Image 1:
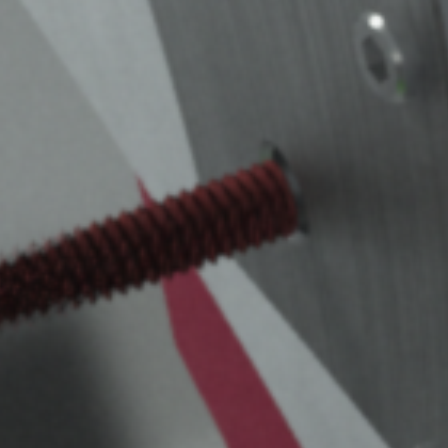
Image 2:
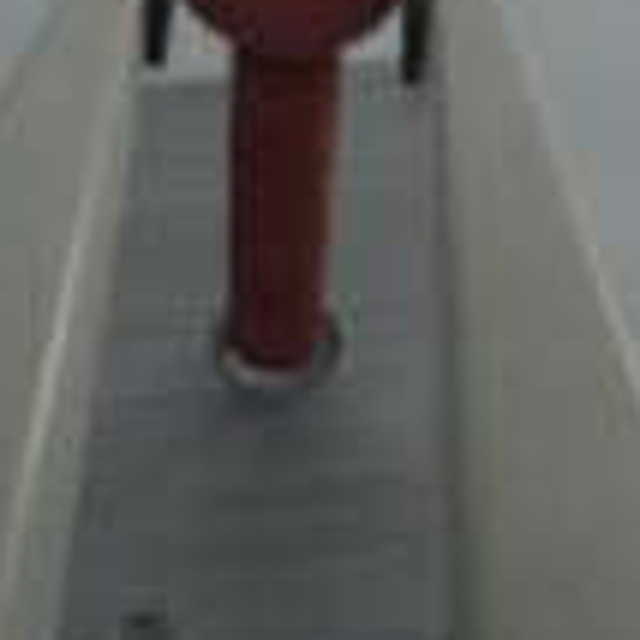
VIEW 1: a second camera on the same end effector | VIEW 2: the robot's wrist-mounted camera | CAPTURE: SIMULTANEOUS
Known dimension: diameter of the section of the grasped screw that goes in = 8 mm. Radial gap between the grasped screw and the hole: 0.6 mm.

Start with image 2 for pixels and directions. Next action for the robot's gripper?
It's lined up and straight, so guide it straight in.
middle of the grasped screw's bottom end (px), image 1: (281, 197)
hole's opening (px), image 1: (283, 194)
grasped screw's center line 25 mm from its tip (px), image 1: (38, 281)
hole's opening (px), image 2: (275, 340)
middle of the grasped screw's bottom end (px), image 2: (273, 340)
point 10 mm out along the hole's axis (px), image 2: (273, 275)
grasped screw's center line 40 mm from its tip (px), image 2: (287, 33)
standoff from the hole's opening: 0 mm
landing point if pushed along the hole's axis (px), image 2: (273, 342)
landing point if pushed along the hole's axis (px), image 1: (284, 196)
